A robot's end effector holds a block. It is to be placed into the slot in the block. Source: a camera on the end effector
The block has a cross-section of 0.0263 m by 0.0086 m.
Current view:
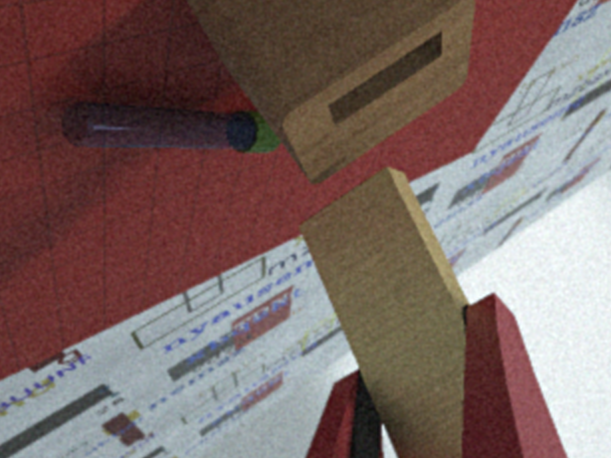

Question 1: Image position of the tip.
[350, 197]
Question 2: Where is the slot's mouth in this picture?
[387, 79]
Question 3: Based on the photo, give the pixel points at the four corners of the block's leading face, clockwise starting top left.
[300, 223], [385, 166], [399, 171], [317, 225]
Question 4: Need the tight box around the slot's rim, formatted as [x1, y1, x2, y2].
[328, 30, 442, 126]
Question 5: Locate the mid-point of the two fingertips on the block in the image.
[421, 345]
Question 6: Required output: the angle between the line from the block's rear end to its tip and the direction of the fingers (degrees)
47°
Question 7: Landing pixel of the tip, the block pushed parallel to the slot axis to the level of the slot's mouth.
[334, 176]
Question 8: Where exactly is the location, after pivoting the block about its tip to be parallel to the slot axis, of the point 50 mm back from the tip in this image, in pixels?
[483, 376]
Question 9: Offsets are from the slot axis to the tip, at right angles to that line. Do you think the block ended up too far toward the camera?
No
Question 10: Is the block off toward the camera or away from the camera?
away from the camera
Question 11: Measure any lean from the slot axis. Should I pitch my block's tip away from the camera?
No.
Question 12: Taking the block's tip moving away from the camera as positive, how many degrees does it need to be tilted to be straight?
-2°
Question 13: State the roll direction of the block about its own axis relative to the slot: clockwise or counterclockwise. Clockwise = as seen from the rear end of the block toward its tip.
counterclockwise
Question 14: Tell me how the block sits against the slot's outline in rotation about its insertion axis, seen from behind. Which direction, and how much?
Counterclockwise, 25 degrees
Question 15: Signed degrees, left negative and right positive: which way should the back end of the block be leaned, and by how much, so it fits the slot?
+11°
